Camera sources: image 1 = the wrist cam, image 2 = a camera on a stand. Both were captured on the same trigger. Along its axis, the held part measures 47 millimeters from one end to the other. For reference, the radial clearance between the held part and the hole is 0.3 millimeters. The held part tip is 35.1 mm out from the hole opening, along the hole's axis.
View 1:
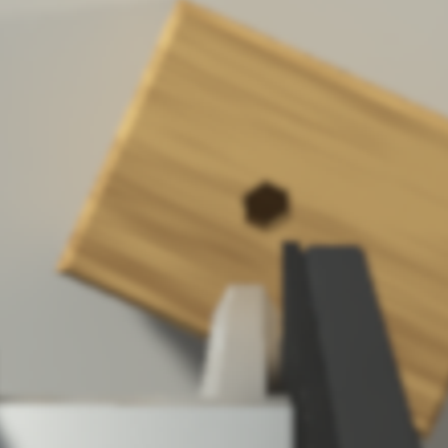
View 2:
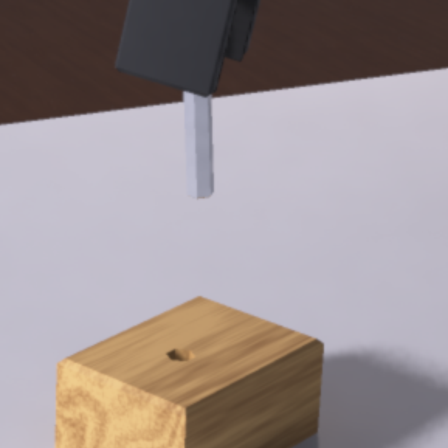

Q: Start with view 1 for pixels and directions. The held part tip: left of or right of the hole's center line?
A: left

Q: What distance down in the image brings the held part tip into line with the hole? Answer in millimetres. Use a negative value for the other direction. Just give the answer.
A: -3.3

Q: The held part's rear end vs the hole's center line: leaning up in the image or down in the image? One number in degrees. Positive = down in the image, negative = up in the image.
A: -4

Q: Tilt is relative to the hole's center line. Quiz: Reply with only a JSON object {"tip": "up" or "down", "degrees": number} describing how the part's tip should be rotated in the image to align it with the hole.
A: {"tip": "up", "degrees": 4}

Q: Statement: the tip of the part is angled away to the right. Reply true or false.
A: true

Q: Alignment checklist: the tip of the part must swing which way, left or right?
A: left
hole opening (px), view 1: (267, 207)
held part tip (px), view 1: (246, 312)
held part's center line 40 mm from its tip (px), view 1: (242, 424)
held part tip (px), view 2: (200, 194)
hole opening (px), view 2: (180, 355)
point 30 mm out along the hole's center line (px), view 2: (186, 211)
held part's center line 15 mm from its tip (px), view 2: (198, 118)
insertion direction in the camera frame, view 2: [-0.02, 0.94, 0.35]
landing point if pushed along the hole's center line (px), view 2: (192, 364)
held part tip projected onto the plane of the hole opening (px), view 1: (236, 238)

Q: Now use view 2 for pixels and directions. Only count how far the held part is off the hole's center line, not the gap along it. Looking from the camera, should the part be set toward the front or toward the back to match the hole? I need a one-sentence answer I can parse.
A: It should be set toward the back.
